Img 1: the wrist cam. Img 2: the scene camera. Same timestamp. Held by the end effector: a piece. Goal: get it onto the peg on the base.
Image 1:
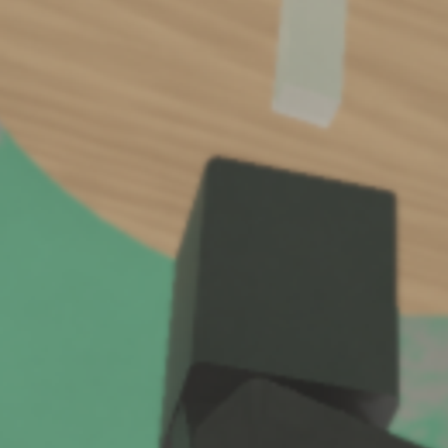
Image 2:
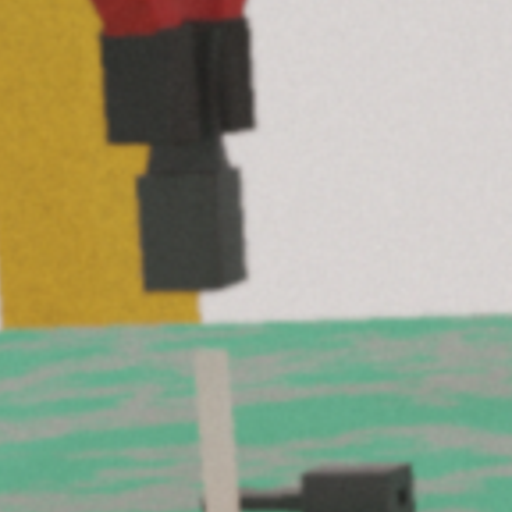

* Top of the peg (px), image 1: [306, 105]
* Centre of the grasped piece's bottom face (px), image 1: [283, 227]
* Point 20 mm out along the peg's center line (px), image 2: [202, 243]
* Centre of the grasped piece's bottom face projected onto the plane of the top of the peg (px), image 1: [291, 131]
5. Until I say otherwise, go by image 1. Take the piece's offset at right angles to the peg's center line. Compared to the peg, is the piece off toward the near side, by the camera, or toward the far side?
Toward the far side, 3.1 mm.
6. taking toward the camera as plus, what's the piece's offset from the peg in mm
-3.1 mm
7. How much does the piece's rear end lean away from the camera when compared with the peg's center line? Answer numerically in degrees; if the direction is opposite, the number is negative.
3
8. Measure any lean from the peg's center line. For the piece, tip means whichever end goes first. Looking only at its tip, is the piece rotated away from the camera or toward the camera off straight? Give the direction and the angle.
Toward the camera, 3°
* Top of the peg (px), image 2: [210, 351]
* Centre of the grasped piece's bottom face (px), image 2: [195, 287]
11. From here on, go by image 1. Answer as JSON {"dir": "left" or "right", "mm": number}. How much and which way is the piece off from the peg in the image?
{"dir": "left", "mm": 1.2}
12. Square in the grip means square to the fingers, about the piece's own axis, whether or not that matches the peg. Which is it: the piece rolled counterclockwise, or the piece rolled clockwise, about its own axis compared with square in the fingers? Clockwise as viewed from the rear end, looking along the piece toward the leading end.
Counterclockwise
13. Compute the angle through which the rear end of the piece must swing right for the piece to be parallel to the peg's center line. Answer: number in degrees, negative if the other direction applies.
-1
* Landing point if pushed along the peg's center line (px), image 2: [200, 353]
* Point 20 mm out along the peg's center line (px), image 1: [295, 267]
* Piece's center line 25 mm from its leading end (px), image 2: [187, 151]
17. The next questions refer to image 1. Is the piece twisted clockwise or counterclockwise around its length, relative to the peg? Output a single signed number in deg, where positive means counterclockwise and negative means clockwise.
6
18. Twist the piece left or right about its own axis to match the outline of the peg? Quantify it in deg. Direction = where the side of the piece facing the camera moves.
Right, 6°
